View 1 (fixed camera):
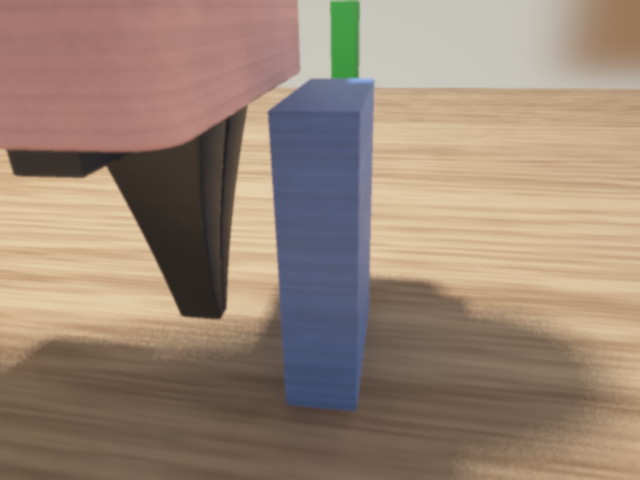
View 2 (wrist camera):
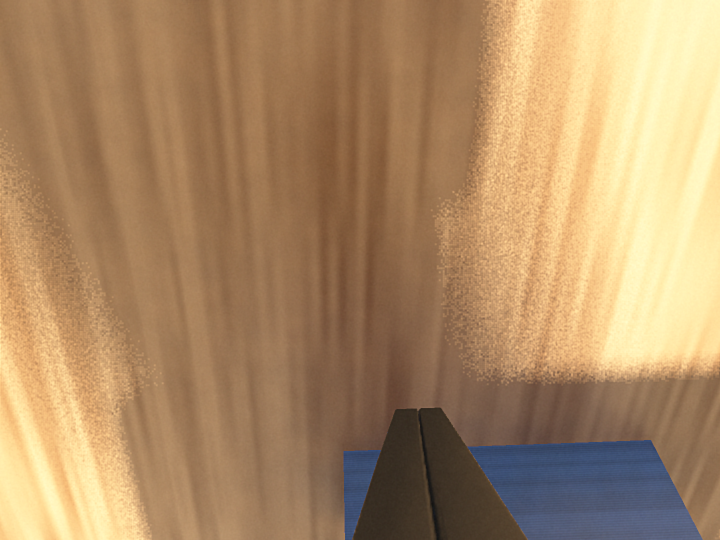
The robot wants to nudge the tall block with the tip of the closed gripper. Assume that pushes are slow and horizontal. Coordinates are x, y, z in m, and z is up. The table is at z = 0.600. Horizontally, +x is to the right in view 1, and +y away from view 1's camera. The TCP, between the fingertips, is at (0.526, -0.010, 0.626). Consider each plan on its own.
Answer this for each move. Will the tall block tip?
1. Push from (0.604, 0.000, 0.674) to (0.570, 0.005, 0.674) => Yes
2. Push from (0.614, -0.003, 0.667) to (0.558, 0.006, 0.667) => Yes
